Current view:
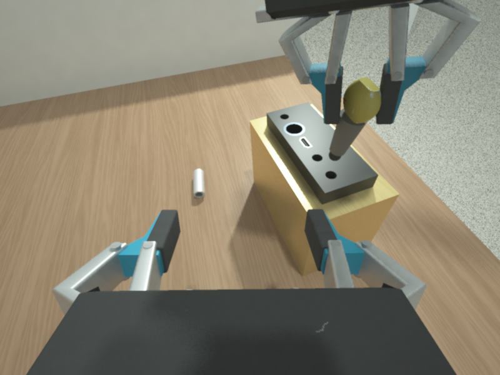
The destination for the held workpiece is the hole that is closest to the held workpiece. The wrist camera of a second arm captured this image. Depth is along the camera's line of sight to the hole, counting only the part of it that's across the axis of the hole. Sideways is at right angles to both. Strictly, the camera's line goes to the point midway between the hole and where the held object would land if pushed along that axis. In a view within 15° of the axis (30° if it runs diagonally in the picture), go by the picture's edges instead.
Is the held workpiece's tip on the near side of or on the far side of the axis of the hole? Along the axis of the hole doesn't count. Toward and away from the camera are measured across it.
Near side

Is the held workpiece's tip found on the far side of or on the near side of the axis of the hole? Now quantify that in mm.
4 mm to the near side

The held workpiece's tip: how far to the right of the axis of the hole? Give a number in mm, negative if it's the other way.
-1

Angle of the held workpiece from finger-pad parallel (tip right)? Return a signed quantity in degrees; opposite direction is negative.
-16

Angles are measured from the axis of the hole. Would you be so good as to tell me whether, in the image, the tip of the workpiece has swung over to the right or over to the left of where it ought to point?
It has swung 9° over to the left.

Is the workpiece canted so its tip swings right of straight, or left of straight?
Left

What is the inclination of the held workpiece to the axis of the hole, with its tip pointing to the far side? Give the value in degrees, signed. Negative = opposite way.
2

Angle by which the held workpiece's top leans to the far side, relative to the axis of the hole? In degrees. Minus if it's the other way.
-2
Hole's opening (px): (331, 175)
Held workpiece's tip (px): (333, 157)
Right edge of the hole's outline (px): (336, 176)
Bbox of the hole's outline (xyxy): [325, 171, 336, 179]
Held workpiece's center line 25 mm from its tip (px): (345, 134)
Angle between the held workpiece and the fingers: 17 degrees
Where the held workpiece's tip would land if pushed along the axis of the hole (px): (328, 178)
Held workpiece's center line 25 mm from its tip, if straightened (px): (340, 132)
